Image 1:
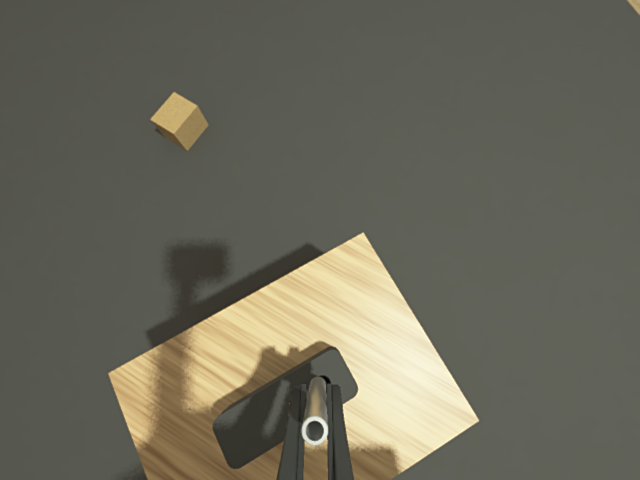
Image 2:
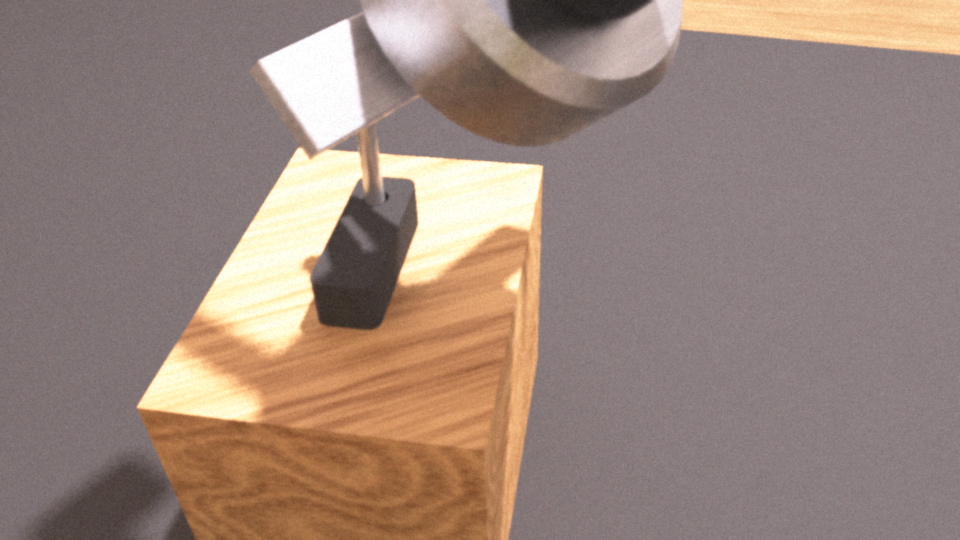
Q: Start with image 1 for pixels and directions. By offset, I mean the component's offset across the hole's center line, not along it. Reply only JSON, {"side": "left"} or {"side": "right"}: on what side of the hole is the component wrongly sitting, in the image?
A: {"side": "left"}
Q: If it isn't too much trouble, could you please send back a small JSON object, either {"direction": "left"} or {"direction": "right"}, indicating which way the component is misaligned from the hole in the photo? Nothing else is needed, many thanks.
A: {"direction": "left"}
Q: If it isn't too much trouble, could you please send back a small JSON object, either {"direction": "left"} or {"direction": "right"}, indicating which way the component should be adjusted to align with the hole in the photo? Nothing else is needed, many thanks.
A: {"direction": "right"}
